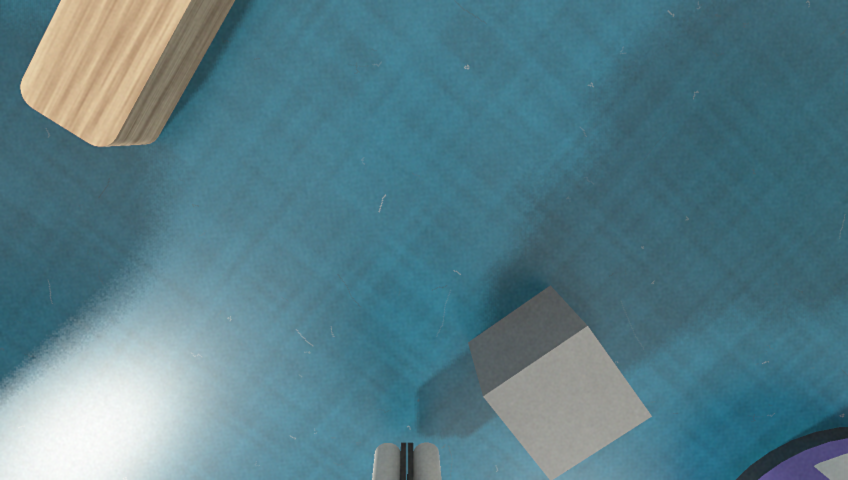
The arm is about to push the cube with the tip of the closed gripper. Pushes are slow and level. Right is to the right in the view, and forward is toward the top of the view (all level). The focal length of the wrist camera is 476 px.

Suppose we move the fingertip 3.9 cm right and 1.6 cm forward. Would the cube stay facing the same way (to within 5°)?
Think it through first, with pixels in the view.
The push goes from [406, 470] to [550, 414].
In the view, it goes mostly right.
The center of mass is at [550, 375].
The push's line passes below the center of mass.
Pushing right, below the center of mass, turns it counterclockwise.
Answer: No
